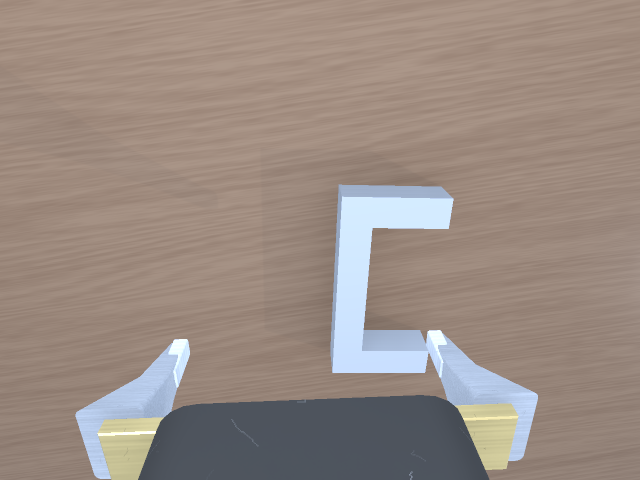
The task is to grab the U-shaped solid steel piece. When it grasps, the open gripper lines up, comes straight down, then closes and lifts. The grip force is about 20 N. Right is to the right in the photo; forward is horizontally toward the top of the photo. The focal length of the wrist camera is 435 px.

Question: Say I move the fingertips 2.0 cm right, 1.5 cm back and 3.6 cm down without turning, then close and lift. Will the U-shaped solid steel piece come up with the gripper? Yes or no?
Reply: Yes

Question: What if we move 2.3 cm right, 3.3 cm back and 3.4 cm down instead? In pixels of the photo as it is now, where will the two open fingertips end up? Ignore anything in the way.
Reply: (258, 355) and (446, 348)

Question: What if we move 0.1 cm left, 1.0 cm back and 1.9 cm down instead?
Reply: (198, 338) and (410, 331)
